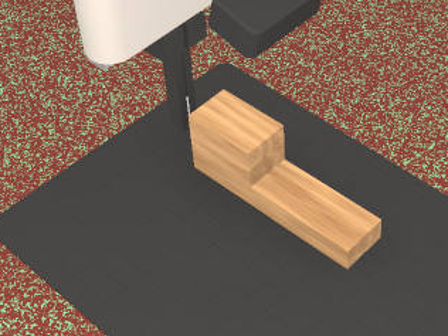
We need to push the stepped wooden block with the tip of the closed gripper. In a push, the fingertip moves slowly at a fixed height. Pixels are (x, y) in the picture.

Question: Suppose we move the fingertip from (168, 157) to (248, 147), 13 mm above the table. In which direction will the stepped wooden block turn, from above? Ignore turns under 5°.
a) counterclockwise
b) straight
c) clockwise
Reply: c
